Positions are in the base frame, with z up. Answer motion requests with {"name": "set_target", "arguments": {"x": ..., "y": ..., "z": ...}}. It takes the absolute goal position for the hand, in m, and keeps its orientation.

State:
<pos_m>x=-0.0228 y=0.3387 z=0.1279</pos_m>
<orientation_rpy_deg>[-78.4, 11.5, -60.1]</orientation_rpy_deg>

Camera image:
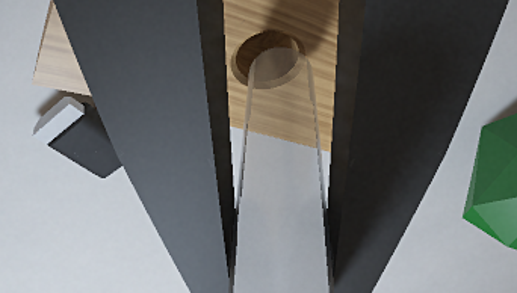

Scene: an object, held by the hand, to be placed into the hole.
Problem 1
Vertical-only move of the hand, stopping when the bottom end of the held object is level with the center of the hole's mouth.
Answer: {"name": "set_target", "arguments": {"x": -0.0228, "y": 0.3387, "z": 0.1222}}

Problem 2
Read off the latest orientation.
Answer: [-78.4, 11.5, -60.1]
